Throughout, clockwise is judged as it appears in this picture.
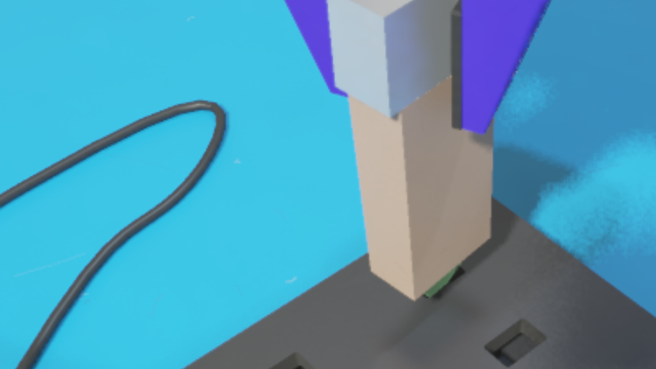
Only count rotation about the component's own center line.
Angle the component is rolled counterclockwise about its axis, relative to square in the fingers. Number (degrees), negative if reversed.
-20.1
